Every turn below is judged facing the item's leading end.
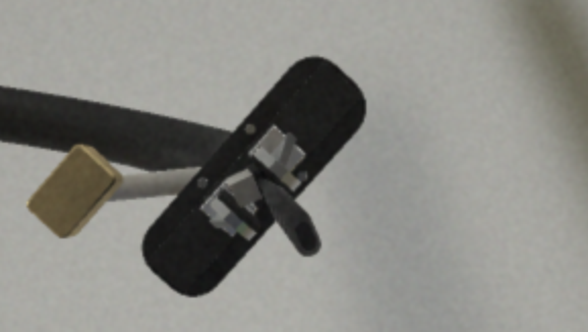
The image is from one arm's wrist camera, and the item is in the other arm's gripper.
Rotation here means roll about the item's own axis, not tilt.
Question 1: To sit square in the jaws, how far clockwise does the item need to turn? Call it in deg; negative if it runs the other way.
-24
